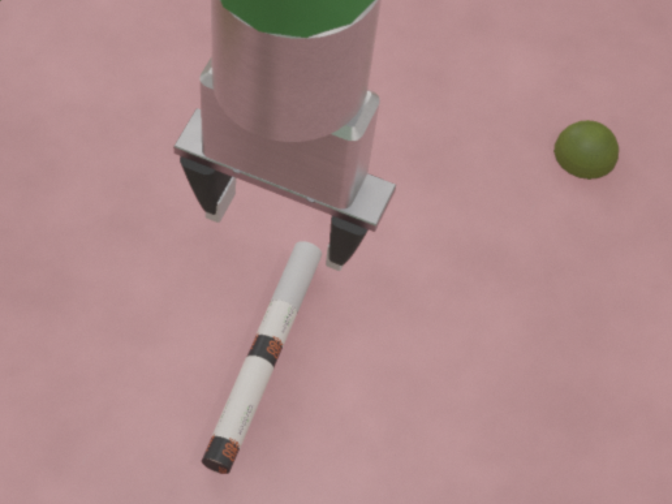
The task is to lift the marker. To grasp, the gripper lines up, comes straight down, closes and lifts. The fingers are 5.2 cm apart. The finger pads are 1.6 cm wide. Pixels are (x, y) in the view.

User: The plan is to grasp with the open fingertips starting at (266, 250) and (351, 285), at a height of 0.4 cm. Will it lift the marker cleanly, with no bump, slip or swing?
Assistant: Yes
